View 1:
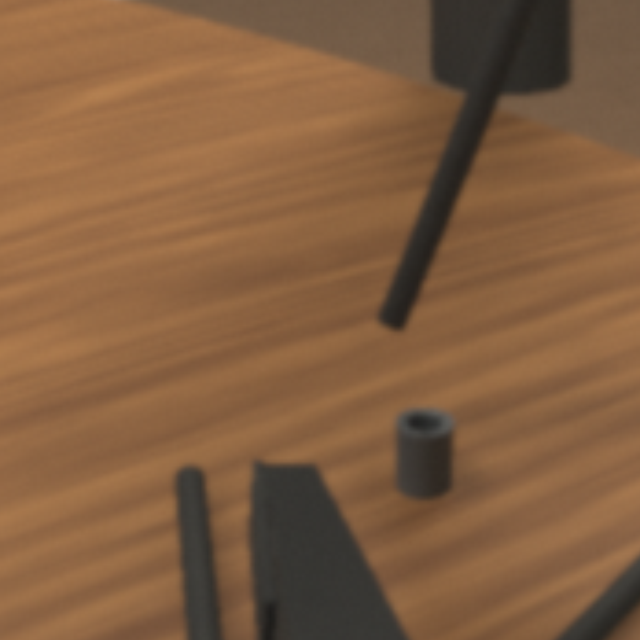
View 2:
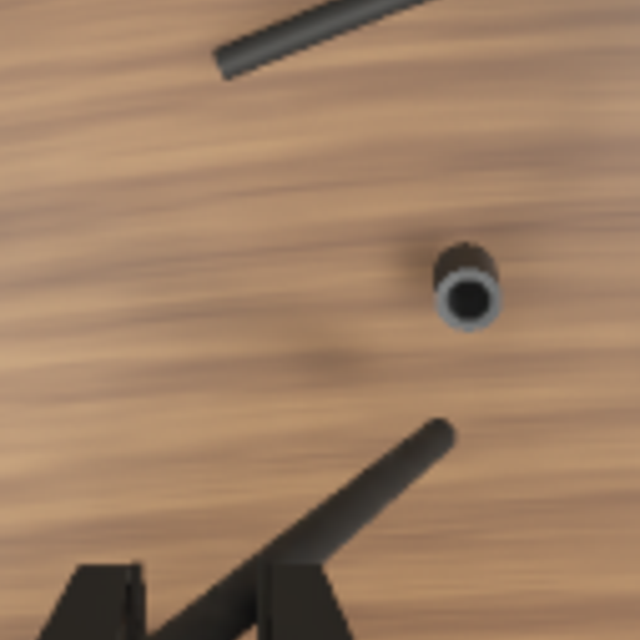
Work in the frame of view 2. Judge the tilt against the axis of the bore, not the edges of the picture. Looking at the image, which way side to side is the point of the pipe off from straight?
Right
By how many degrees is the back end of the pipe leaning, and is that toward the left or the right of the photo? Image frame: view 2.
14°, toward the left.
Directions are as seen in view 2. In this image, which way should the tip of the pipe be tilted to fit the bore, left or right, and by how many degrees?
Left, 14 degrees
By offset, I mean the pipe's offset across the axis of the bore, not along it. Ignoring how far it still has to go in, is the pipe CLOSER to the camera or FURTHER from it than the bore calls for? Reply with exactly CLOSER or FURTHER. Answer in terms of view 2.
FURTHER
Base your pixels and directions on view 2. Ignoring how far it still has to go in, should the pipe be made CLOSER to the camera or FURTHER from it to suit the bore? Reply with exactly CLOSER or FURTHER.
CLOSER
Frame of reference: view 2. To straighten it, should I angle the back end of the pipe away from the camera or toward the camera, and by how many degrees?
Away from the camera, 15 degrees
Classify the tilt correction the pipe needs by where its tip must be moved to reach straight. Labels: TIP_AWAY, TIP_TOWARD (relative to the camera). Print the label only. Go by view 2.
TIP_TOWARD
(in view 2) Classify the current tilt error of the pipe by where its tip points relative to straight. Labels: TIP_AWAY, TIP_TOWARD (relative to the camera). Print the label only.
TIP_AWAY
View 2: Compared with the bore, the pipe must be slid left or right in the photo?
Right
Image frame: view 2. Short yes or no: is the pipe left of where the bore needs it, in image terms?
Yes
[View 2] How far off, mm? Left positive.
7.3 mm
